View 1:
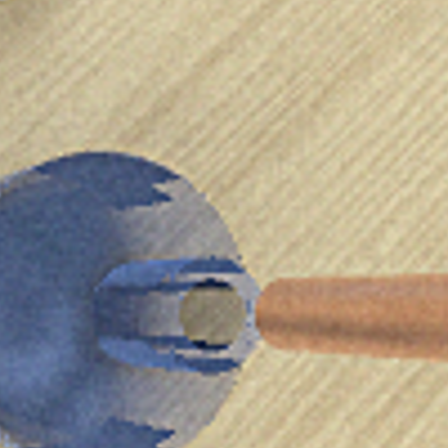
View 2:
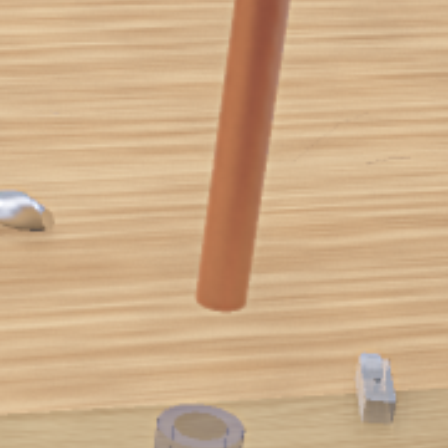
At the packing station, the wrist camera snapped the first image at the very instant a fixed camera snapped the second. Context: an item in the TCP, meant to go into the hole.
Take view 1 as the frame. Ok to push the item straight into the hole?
Yes. It's lined up and straight, so guide it straight in.
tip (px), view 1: (287, 314)
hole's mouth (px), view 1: (212, 315)
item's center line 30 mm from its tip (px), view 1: (411, 317)
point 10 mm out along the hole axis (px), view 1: (241, 315)
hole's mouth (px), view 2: (200, 426)
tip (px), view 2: (220, 299)
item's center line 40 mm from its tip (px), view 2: (253, 63)
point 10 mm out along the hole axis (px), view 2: (208, 373)
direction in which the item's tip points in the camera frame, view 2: [-0.09, 0.83, 0.55]
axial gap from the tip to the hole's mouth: 24 mm
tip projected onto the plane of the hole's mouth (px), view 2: (202, 425)
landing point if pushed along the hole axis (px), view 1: (214, 312)
